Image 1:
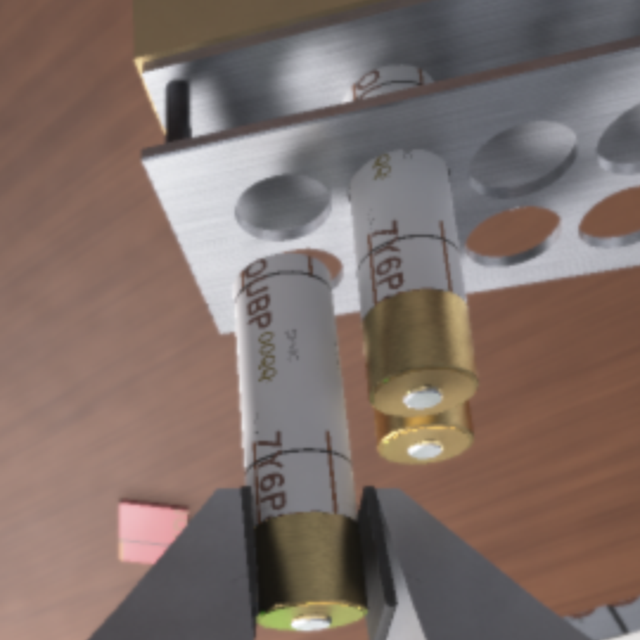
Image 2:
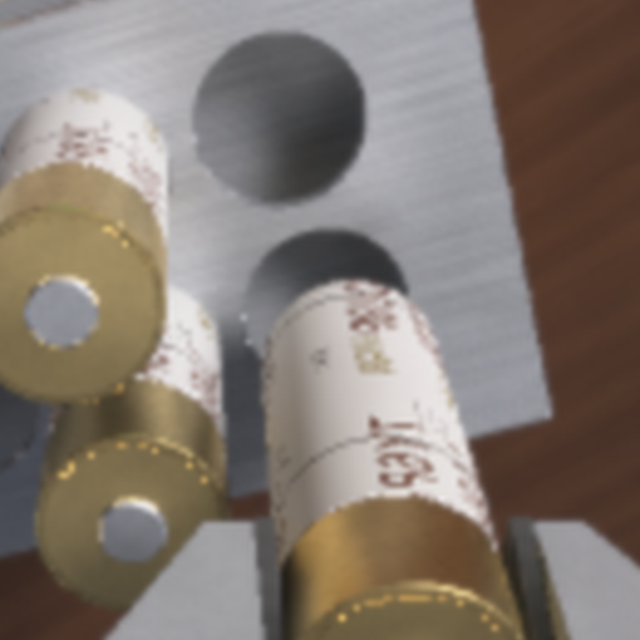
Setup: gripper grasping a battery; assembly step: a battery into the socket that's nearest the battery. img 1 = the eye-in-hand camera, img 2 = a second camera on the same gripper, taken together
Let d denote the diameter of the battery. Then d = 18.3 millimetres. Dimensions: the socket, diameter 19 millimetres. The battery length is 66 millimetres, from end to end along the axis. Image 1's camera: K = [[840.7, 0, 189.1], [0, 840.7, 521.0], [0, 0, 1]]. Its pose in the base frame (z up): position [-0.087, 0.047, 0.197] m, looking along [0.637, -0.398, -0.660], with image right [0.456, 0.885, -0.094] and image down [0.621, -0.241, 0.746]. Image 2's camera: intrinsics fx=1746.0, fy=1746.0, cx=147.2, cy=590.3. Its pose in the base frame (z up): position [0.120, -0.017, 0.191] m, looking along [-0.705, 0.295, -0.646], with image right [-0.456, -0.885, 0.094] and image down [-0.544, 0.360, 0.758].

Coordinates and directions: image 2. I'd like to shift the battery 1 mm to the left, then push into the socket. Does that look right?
Yes. It's already straight, so go ahead.
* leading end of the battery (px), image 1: [281, 283]
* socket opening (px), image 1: [283, 209]
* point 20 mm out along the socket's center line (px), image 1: [288, 296]
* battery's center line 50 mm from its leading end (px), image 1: [303, 530]
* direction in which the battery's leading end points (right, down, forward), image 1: [-0.03, -0.93, 0.36]
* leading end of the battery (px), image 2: [349, 363]
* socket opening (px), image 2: [325, 310]
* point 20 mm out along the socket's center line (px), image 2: [341, 373]
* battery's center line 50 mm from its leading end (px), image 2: [390, 595]
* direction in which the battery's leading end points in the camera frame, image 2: [0.03, -0.48, 0.87]
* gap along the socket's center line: 17 mm
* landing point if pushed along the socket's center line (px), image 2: [335, 310]
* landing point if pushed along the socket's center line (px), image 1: [277, 209]

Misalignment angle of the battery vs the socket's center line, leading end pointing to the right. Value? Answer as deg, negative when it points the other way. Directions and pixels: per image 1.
-1
